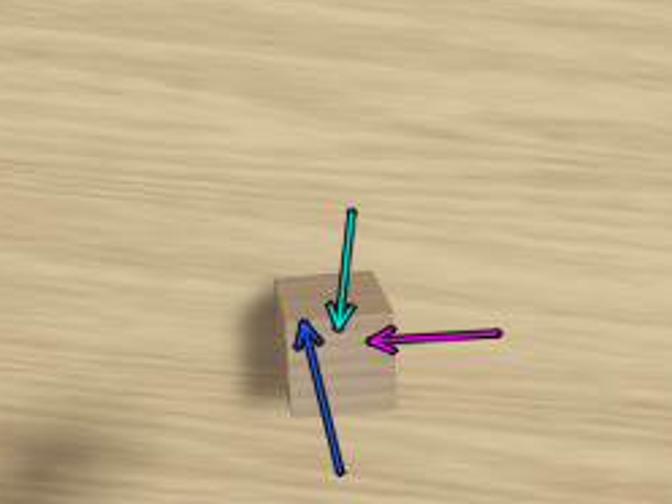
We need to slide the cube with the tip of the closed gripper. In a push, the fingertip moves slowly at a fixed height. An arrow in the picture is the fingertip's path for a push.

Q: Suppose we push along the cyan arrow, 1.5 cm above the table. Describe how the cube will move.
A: It slides along with almost no turn.
